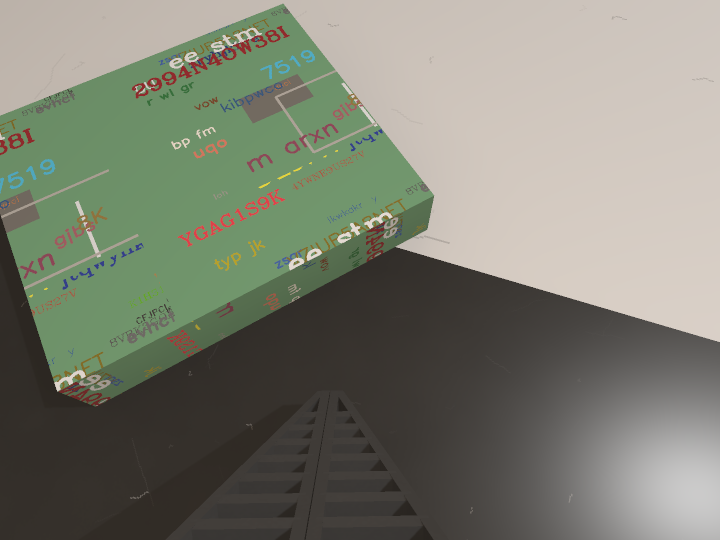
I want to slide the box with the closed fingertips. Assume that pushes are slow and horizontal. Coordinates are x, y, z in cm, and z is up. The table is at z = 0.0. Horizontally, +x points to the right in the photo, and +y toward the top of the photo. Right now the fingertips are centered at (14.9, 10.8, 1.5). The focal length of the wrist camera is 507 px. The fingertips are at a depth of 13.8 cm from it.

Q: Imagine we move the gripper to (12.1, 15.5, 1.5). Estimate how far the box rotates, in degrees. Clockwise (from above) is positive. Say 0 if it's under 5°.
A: 0

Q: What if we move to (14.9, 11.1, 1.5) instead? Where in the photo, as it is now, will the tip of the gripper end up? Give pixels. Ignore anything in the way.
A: (331, 395)

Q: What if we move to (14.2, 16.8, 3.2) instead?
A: (307, 185)

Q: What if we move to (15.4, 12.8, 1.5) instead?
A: (351, 335)

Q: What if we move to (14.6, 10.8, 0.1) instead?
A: (325, 414)
